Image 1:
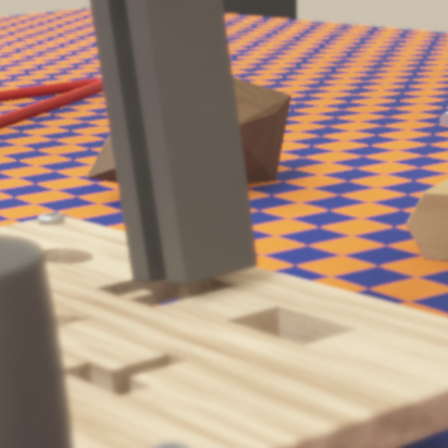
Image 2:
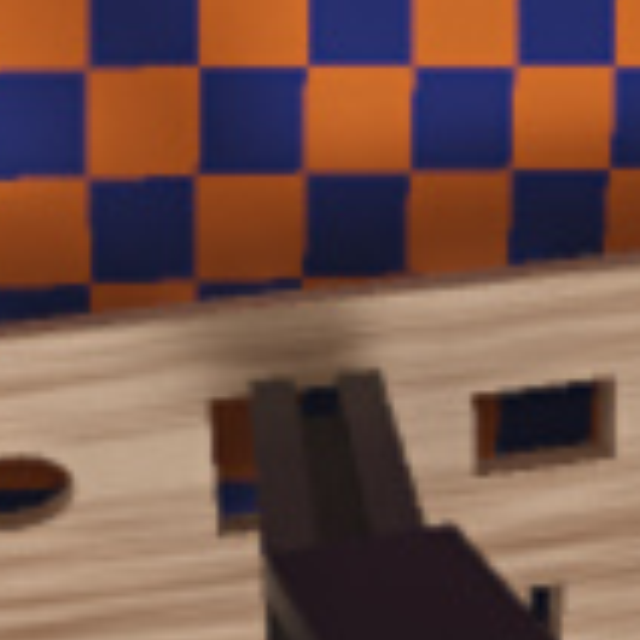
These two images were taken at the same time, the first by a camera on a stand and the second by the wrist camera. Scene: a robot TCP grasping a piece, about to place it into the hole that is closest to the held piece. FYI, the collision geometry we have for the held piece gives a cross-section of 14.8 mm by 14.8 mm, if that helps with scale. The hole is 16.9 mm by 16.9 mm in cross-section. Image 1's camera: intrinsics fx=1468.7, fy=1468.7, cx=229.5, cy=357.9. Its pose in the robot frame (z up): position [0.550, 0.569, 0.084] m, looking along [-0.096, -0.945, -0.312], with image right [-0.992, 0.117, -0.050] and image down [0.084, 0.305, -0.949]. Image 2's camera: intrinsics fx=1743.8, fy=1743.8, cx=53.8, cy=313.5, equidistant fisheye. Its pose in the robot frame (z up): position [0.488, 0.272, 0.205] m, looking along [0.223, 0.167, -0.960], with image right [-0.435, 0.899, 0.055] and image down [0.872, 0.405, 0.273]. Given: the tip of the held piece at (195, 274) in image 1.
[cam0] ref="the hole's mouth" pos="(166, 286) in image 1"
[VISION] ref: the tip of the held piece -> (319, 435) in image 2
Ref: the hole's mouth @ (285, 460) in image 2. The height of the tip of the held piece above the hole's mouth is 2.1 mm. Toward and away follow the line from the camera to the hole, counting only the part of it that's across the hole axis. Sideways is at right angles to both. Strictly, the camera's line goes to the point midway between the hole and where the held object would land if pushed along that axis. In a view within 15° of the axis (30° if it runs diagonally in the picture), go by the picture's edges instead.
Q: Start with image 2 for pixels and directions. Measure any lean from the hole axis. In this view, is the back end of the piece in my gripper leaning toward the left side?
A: Yes

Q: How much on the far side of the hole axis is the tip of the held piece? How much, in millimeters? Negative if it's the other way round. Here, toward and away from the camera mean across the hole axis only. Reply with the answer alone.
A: -2

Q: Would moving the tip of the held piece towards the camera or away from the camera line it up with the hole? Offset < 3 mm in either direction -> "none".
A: none

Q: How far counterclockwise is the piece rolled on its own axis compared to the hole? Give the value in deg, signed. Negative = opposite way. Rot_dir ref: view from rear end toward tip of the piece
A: 0.9

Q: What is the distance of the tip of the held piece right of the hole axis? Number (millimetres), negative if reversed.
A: 5

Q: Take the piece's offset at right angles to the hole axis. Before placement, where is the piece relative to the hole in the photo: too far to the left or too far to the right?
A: It's too far to the right.

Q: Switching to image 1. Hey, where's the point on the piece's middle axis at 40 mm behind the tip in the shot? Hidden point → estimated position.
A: (159, 25)

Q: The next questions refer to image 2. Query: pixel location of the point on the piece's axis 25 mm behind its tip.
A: (334, 523)

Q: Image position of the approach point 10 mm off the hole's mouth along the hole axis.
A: (301, 492)

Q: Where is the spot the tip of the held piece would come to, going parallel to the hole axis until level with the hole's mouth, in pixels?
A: (315, 429)

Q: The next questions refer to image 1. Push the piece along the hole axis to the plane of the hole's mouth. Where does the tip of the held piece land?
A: (195, 286)

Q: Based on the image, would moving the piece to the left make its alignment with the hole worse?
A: No

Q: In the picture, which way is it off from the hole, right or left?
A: right
